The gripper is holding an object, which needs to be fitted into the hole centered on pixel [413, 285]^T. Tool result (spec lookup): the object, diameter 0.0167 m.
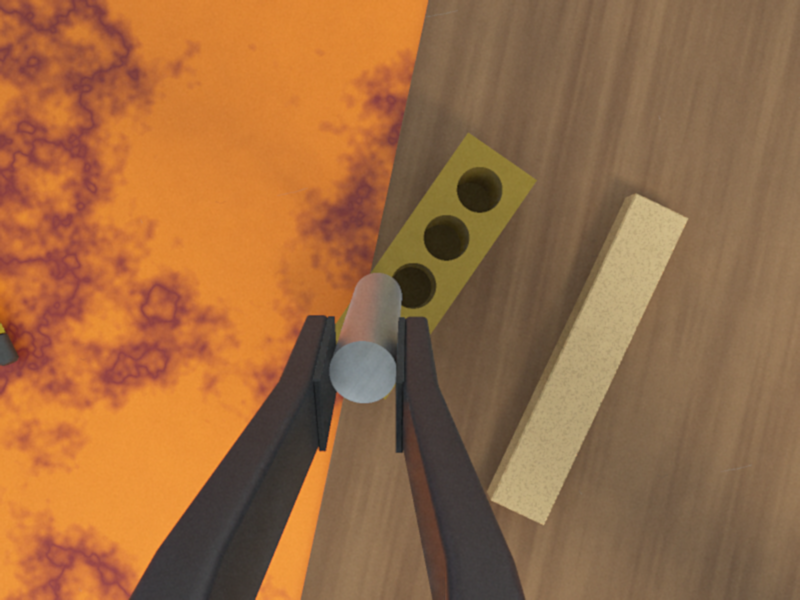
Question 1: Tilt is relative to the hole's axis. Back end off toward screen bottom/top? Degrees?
Toward screen bottom, 18°
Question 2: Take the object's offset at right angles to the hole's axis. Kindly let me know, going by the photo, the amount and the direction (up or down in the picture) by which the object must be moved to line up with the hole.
Up, 4 mm
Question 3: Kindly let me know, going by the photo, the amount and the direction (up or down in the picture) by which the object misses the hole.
Down, 4 mm
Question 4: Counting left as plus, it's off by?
13 mm
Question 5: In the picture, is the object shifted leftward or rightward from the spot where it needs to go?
It's shifted leftward.
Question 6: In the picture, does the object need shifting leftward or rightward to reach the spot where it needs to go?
It needs shifting rightward.
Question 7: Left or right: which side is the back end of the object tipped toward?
Left
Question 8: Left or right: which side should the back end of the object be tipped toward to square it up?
Right
